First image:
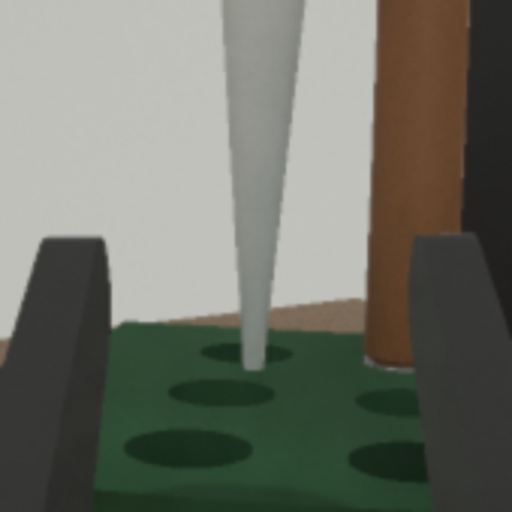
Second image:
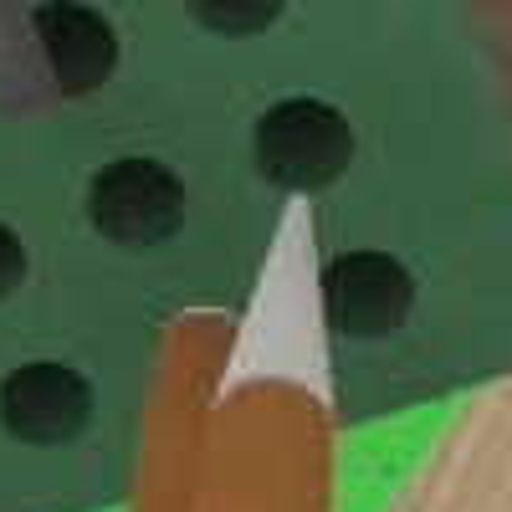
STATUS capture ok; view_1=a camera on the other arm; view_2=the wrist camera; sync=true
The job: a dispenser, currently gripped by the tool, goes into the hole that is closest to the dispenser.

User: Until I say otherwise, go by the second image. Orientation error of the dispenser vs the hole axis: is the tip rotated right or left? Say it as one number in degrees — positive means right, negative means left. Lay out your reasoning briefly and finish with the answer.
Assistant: Tip at [298, 203]
50 mm back along its center line: [273, 413]
If it were straight, that would be at [290, 446]
The difference has a component of 17.4 px left
At about 11.26 px/mm, that's 17.4 / 11.26 = 1.5 mm
Its back end leans asin(1.5 / 50) = 2° that way, so its tip points right
=> +2
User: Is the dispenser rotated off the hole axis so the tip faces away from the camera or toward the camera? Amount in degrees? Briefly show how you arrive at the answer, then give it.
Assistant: Tip at [298, 203]
50 mm back along its center line: [273, 413]
If it were straight, that would be at [290, 446]
The difference has a component of 31.1 px toward the camera
At about 9.77 px/mm, that's 31.1 / 9.77 = 3.2 mm
Its back end leans asin(3.2 / 50) = 4° that way, so its tip points away from the camera
=> Away, 4 degrees
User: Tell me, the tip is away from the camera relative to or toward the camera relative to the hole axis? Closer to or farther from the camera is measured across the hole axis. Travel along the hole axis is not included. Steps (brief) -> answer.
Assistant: The second image: tip at [298, 203], hole at [301, 145]
The first image: tip at [253, 367], hole at [222, 392]
Let g be the gap along the axis, d the offset away from the second image's camera, and s the offset to the right in the second image
s ≈ -0.1 mm
In the second image it looks 6.5 mm out along the axis: 0.41 g + 0.91 d = 6.5
In the first image it looks 2.9 mm out along the axis: 0.97 g + 0.22 d + 0.13 s = 2.9
Solving: g = 1.5 mm, d = 6.4 mm
=> Away
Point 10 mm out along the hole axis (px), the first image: [224, 300]
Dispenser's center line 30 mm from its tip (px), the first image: [260, 97]
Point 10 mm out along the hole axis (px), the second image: [300, 183]
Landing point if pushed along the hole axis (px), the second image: [298, 197]
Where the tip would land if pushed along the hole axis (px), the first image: [253, 381]
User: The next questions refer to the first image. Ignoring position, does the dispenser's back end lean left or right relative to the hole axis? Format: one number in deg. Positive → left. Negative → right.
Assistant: 0
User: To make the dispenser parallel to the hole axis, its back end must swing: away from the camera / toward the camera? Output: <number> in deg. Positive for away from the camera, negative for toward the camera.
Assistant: +4
